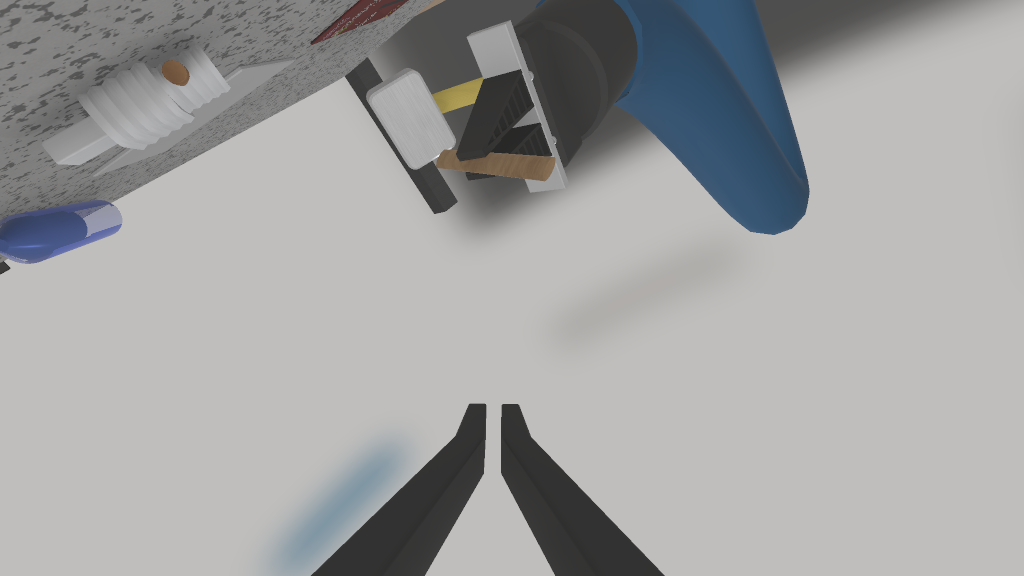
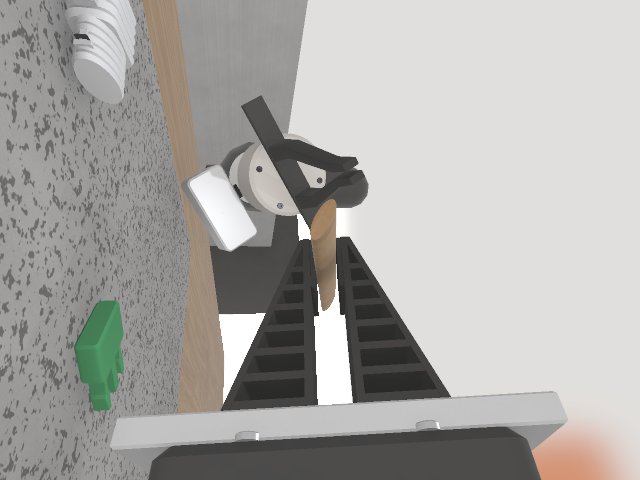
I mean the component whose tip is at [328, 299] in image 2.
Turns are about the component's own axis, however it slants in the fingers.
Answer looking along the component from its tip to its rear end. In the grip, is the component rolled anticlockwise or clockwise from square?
Anticlockwise
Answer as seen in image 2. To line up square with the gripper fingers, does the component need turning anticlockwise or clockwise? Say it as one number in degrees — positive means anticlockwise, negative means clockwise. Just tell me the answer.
28.6
